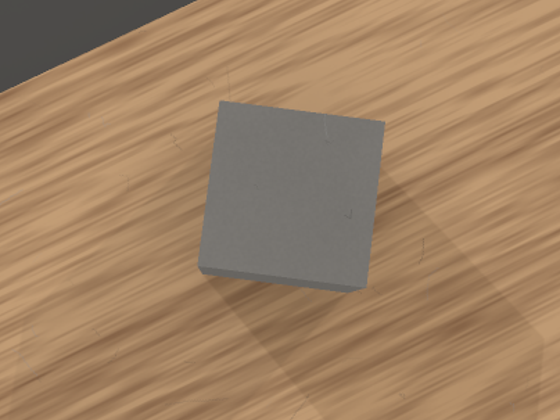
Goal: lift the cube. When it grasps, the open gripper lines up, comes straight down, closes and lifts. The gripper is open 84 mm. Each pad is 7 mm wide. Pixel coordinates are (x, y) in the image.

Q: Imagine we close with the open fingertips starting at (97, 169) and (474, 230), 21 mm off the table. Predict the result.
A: It's held firmly, and lifts cleanly.
